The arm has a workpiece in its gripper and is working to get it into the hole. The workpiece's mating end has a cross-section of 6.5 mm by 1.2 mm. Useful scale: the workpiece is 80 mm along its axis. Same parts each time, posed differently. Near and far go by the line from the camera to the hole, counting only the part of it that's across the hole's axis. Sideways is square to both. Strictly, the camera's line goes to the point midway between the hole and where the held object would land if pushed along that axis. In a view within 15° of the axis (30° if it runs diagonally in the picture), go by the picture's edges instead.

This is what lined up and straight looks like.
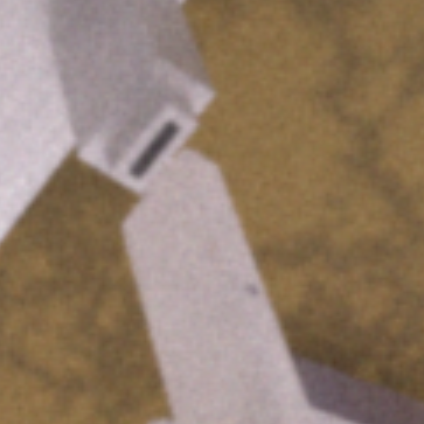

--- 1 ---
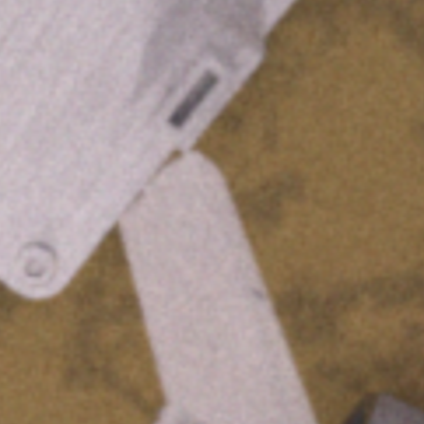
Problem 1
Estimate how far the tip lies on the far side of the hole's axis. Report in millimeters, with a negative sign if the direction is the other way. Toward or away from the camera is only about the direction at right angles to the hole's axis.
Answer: 3
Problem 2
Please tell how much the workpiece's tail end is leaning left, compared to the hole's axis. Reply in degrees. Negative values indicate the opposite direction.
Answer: -12
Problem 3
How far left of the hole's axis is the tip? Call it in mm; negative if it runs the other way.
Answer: 2
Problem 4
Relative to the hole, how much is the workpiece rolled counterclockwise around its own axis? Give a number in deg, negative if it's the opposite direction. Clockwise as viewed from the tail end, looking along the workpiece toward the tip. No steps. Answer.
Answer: -8
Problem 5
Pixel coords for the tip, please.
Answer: [161, 175]
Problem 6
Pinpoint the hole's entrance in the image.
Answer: [193, 100]
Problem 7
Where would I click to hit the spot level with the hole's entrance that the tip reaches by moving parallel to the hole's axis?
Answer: [170, 128]
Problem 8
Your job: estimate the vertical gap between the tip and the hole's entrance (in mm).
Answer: 17

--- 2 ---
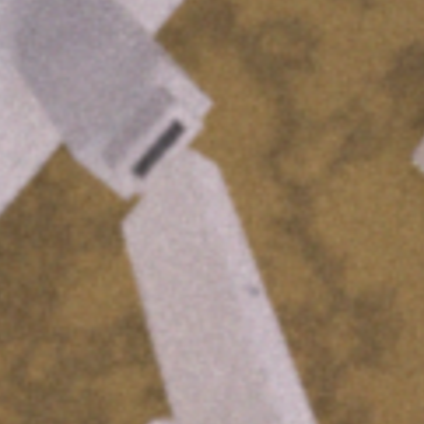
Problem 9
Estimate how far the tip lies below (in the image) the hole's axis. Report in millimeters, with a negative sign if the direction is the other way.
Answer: 1
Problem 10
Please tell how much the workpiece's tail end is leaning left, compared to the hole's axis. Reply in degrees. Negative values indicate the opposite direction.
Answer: 6
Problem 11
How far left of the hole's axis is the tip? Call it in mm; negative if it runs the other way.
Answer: 1
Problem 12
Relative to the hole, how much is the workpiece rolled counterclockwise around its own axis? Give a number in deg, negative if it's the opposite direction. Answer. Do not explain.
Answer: 7
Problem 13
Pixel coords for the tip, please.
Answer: [162, 175]
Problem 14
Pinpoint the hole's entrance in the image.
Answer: [158, 149]
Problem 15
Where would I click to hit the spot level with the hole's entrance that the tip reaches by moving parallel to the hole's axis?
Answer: [149, 158]
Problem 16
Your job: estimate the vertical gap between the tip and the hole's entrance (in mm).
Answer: 5

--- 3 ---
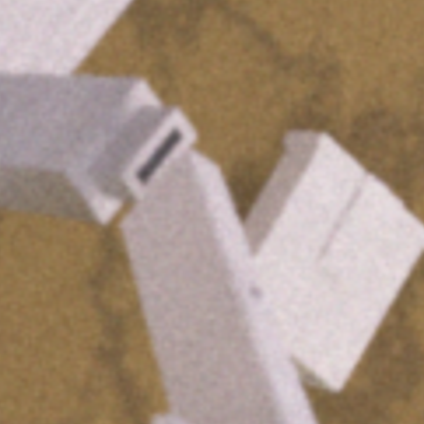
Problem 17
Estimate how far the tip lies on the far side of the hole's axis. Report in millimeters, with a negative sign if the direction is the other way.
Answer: -2
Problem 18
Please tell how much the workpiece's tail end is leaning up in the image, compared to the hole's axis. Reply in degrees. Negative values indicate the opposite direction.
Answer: -24
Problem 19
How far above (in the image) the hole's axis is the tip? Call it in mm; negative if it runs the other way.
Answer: -2
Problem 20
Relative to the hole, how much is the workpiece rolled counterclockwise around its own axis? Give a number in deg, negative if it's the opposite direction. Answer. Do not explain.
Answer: 17
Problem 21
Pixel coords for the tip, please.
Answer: [162, 175]
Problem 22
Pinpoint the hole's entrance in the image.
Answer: [159, 155]
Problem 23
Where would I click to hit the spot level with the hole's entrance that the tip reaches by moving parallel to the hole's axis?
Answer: [144, 173]
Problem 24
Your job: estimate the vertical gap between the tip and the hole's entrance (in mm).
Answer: 3

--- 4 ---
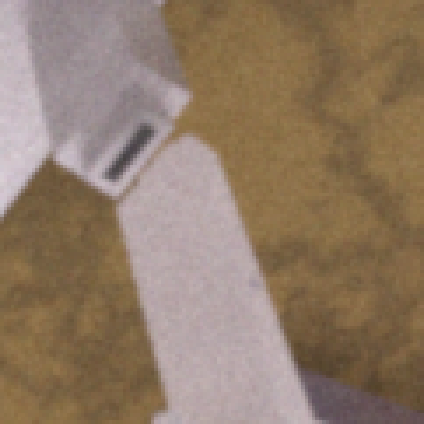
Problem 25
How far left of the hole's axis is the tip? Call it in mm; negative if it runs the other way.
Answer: -3
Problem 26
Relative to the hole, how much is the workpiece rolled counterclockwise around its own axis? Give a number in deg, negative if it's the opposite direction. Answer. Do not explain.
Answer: -4
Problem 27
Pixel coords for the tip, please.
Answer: [159, 159]
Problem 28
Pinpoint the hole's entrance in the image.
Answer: [129, 153]
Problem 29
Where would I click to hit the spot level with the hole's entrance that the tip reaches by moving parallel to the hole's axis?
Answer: [155, 146]
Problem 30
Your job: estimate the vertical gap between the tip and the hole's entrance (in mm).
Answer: 3

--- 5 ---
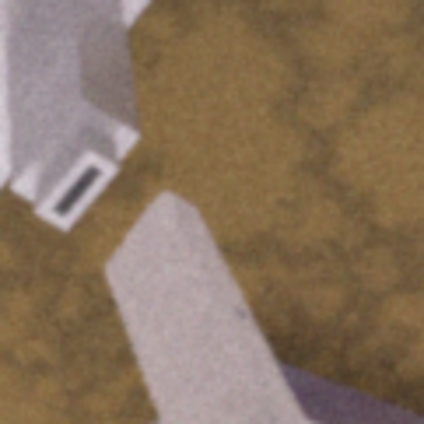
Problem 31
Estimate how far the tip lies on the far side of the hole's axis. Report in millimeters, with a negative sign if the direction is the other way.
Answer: -2
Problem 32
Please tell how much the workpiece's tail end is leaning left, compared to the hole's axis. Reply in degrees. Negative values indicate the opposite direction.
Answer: -7
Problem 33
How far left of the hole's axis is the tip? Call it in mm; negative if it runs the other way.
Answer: -7
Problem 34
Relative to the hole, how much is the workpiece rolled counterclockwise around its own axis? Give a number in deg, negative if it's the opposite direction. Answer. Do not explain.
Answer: 0
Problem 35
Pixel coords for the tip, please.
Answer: [141, 221]
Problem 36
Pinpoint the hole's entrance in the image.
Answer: [77, 191]
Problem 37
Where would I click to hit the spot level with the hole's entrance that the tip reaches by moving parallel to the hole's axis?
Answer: [134, 168]
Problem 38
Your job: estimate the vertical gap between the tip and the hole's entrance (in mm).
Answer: 11

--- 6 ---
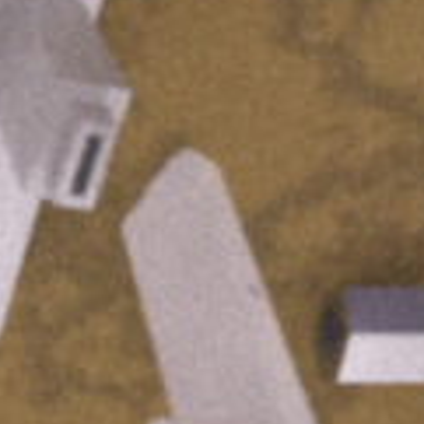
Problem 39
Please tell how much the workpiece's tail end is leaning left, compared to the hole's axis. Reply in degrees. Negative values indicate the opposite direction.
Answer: 4
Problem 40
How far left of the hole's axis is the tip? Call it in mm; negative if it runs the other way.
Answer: -7
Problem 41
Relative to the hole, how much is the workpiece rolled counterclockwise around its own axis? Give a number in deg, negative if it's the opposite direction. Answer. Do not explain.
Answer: -20
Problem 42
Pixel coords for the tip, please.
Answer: [162, 175]
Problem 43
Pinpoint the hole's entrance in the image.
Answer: [86, 166]
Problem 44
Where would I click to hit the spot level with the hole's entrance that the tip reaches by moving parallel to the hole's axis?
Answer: [151, 154]
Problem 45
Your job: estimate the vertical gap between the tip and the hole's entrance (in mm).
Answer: 6

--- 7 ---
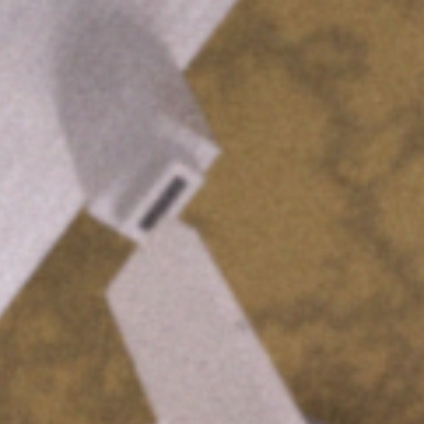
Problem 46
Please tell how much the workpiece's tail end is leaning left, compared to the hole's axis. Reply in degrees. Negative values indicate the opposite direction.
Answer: -2
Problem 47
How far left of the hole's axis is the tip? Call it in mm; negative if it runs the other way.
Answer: 4
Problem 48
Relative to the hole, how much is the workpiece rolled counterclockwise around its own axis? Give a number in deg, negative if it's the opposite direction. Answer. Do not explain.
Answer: 0
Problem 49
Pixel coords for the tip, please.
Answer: [142, 246]
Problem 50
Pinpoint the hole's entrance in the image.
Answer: [162, 204]
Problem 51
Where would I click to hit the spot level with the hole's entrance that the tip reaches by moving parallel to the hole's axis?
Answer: [131, 217]
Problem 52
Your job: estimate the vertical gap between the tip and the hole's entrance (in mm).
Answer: 8
